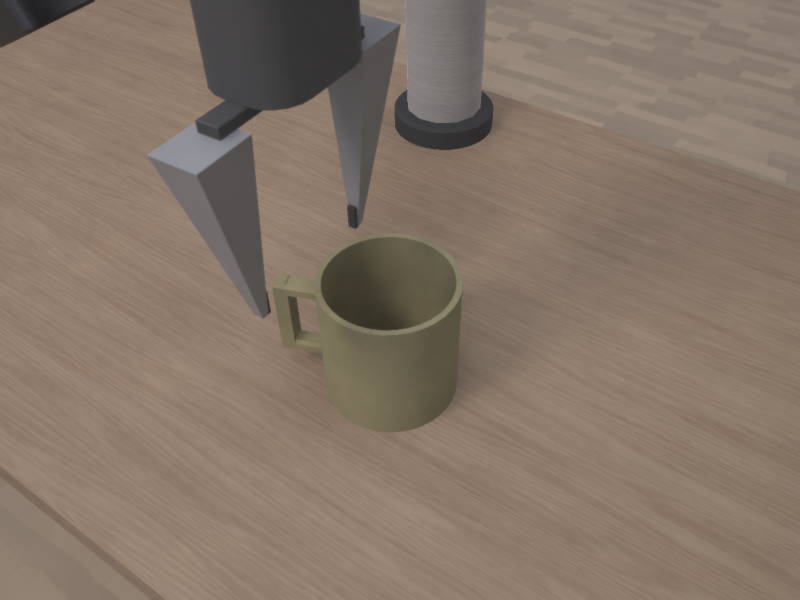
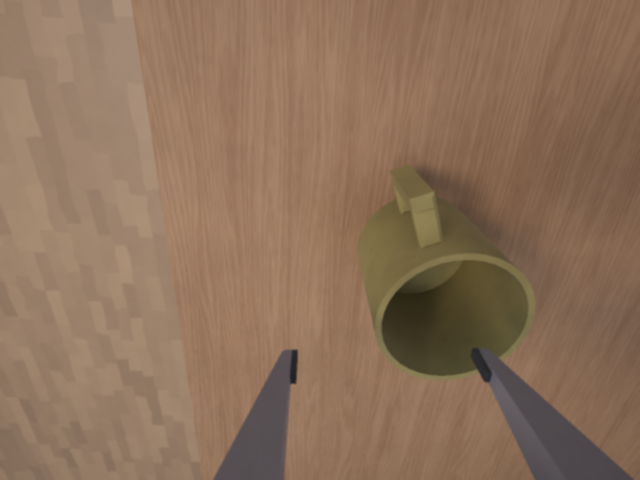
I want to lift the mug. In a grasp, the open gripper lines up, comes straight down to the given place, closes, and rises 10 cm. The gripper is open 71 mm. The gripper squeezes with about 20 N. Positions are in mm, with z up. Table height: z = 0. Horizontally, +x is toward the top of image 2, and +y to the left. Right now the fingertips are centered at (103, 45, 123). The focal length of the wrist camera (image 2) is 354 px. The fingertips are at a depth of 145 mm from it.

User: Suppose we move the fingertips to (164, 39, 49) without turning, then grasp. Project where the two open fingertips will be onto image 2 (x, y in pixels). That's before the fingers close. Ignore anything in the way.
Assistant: (311, 160) and (447, 159)

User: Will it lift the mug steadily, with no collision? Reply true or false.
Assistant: false
